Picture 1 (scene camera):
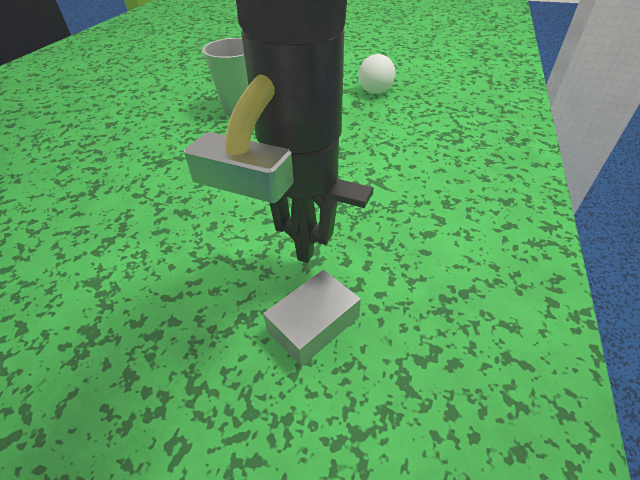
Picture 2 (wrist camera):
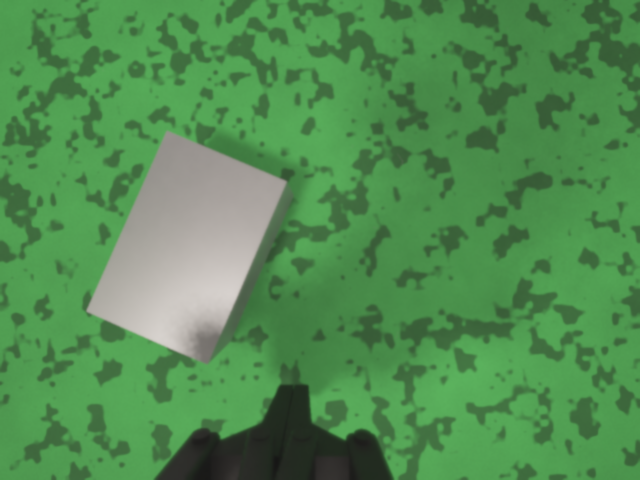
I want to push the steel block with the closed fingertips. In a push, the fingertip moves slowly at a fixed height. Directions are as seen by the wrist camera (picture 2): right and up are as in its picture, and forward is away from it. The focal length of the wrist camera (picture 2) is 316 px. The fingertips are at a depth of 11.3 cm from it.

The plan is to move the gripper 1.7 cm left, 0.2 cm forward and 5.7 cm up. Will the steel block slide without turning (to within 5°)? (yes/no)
no

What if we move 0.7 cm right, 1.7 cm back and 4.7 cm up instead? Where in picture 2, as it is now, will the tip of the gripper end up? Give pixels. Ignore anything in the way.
(311, 277)

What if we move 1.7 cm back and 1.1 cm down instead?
(289, 465)

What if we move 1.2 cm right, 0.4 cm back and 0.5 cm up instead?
(327, 393)

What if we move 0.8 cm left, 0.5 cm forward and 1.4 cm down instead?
(272, 434)

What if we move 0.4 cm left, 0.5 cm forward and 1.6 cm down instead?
(285, 437)

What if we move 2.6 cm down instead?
(293, 474)
